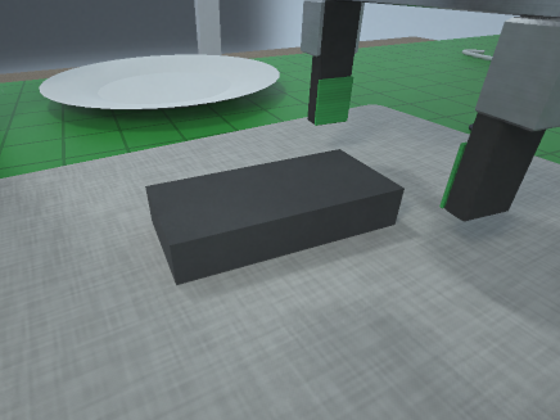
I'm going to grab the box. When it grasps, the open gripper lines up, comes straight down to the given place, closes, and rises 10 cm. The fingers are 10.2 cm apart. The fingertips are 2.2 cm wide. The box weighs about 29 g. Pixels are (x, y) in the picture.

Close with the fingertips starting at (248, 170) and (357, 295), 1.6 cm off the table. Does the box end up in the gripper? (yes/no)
yes
